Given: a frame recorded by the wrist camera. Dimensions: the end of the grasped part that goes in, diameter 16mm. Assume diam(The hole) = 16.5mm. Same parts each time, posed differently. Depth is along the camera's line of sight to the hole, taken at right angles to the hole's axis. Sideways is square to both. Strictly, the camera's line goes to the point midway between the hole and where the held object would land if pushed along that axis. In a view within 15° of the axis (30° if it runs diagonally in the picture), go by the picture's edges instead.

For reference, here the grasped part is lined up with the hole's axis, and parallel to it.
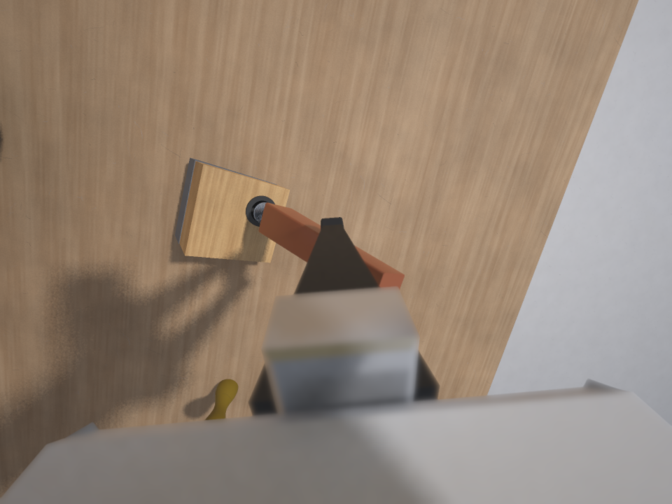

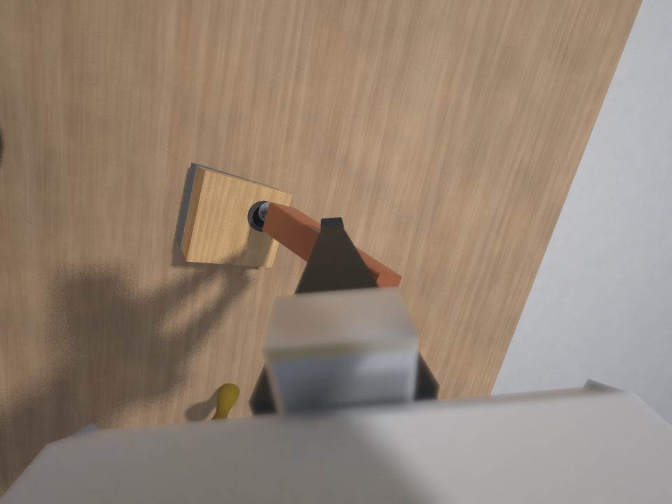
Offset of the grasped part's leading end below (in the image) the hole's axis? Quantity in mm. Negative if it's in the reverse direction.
-4.8
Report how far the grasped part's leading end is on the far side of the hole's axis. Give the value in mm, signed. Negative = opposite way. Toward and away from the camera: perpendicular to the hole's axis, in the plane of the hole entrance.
0.9
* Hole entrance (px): (263, 216)
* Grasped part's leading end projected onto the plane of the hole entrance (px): (268, 211)
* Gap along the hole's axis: 0.9 mm

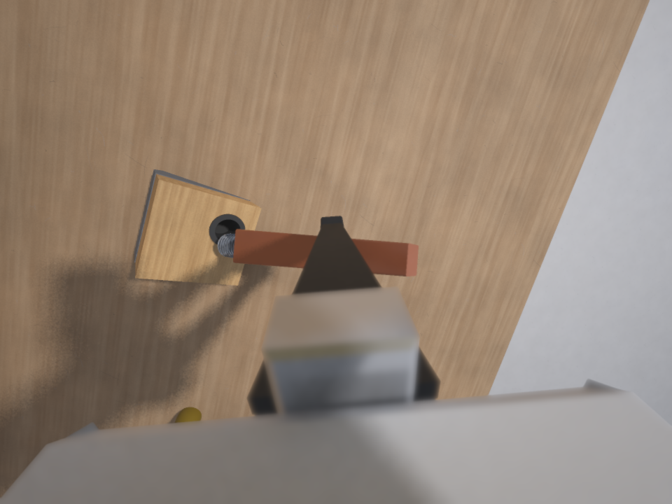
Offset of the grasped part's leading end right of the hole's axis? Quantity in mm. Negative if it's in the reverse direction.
-2.7
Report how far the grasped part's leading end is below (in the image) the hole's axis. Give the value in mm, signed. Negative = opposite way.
7.8
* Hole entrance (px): (228, 231)
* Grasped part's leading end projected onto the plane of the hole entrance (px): (225, 242)
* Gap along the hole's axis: 5.2 mm

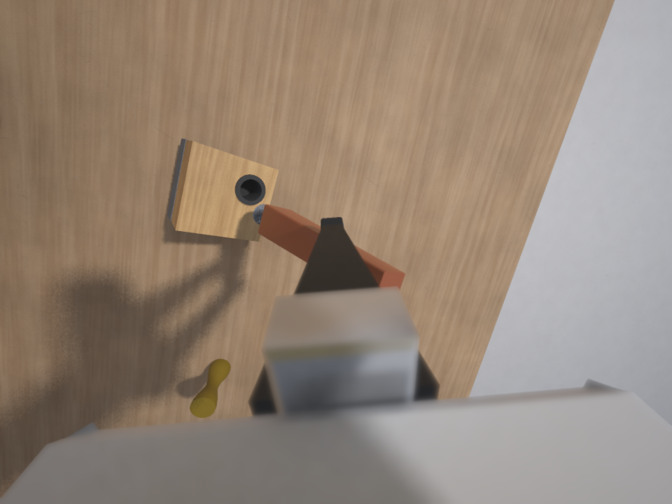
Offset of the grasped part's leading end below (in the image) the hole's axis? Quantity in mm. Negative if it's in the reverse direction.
11.4
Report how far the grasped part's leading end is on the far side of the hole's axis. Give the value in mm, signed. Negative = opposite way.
8.6
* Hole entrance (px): (251, 190)
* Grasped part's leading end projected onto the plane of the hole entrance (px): (253, 208)
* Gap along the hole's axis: 19.9 mm

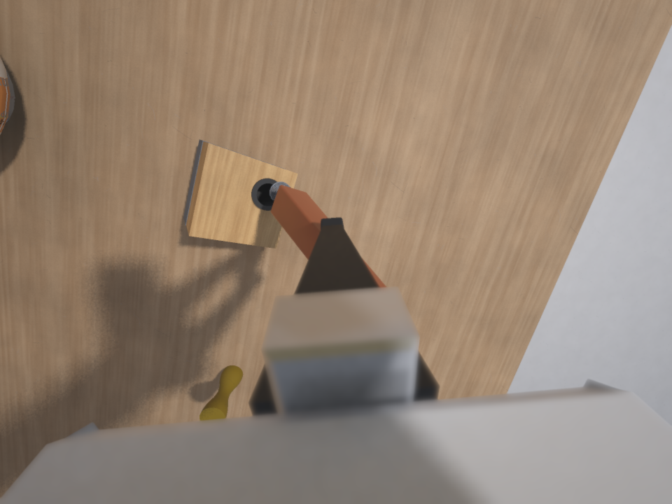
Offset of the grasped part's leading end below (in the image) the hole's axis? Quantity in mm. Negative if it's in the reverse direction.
-6.3
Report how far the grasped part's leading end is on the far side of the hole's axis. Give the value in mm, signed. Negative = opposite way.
6.0
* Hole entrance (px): (268, 194)
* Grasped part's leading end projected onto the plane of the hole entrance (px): (279, 191)
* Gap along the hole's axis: 1.4 mm

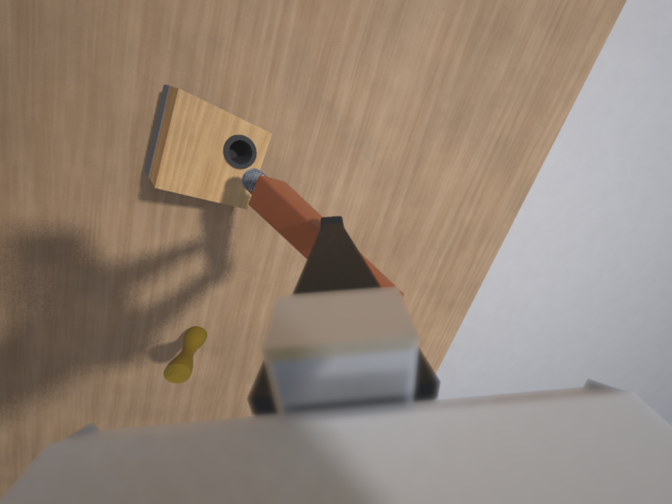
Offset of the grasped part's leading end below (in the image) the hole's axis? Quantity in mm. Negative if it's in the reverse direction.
11.2
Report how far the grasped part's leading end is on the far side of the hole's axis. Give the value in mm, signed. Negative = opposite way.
5.2
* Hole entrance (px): (240, 152)
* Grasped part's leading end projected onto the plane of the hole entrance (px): (239, 170)
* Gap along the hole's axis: 24.0 mm
